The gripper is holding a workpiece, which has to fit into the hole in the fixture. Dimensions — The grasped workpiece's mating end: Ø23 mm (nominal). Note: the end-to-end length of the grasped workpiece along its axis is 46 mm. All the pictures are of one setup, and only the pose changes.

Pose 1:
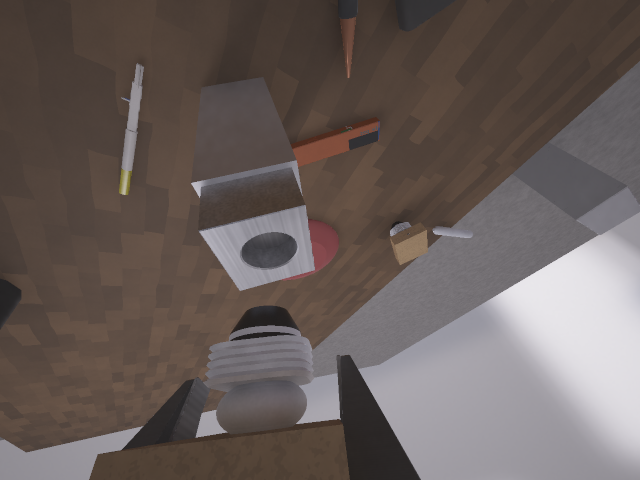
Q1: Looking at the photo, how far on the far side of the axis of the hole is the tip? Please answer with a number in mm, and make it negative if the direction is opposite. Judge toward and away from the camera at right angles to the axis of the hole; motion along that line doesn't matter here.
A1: 1.5
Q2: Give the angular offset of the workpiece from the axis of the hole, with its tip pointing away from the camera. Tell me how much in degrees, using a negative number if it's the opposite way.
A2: -5
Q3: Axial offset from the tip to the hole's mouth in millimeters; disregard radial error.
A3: 25.8 mm

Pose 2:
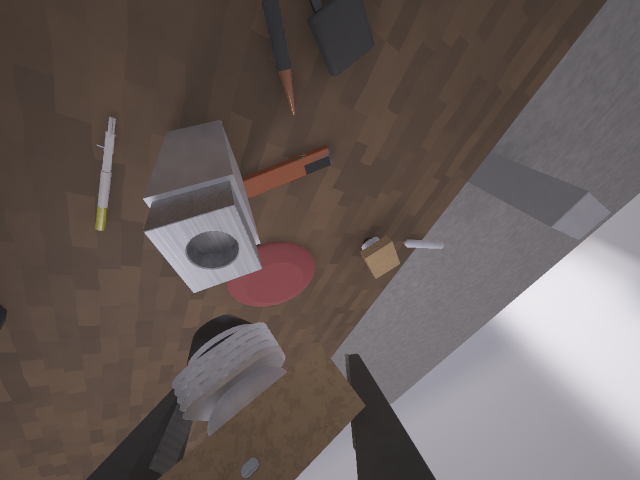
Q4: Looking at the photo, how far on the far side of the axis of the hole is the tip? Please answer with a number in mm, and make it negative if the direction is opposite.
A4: -1.6
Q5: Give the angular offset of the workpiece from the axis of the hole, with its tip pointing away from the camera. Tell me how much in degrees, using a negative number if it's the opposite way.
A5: -5
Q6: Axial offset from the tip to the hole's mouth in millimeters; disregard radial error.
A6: 44.4 mm

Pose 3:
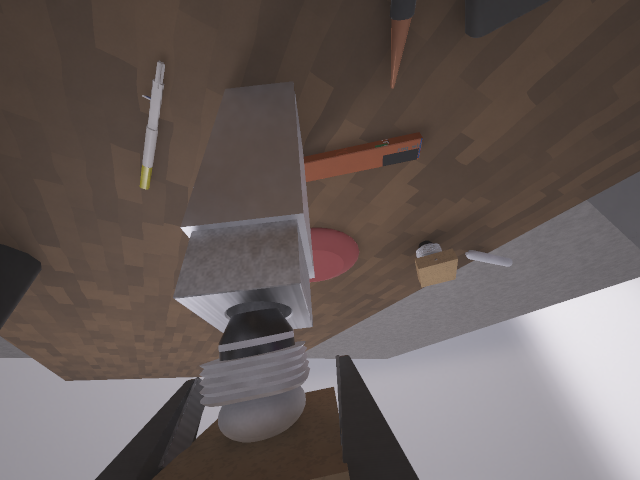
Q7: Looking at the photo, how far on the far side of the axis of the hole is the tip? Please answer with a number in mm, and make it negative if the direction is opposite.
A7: -8.6
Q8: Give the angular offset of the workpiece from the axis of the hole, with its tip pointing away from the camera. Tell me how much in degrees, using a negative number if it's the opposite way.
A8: -16
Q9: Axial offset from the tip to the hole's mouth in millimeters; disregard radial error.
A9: 2.5 mm

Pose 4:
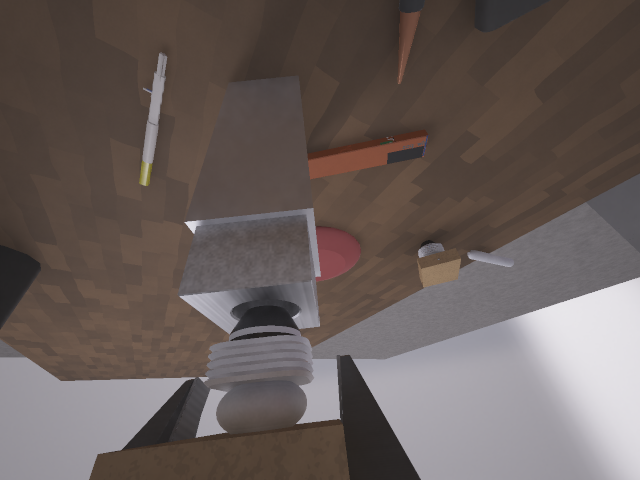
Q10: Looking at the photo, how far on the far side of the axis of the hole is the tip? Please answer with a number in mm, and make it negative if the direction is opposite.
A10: 0.0
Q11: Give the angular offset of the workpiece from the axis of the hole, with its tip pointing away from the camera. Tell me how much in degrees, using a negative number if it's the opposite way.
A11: 0
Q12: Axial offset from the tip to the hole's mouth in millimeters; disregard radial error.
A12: 0.1 mm

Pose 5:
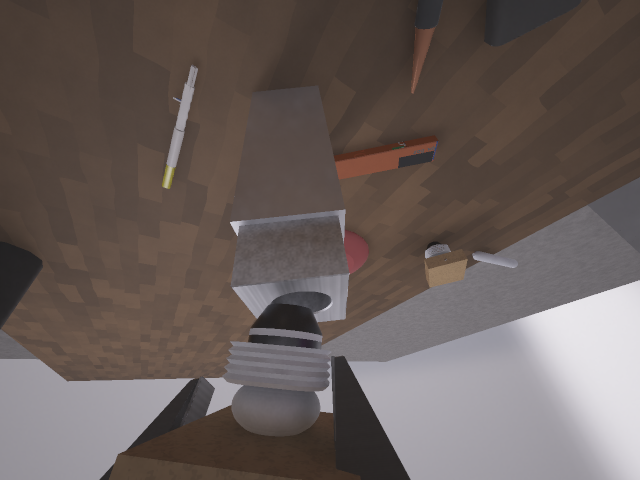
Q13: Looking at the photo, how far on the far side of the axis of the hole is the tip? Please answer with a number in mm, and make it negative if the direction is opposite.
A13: -10.7
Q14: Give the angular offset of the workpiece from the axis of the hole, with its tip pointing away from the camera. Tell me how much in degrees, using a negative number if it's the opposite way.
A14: -11
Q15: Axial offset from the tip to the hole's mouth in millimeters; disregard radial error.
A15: 5.3 mm

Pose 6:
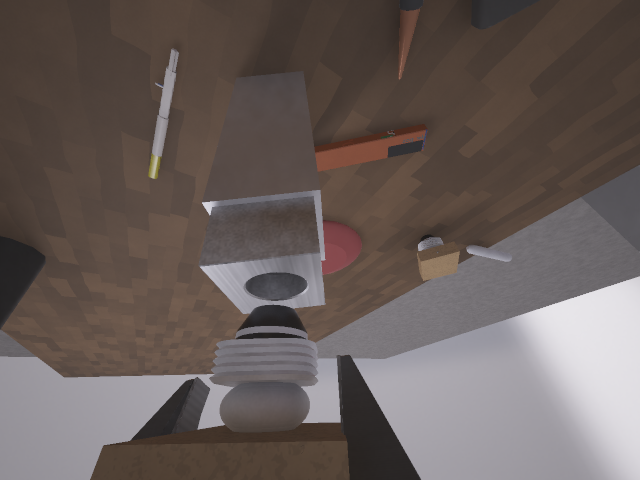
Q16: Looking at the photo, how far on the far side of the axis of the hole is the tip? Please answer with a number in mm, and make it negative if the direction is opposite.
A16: -1.7
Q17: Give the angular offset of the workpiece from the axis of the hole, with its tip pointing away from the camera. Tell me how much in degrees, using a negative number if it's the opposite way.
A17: -2
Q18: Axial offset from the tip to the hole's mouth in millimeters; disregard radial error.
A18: 10.0 mm
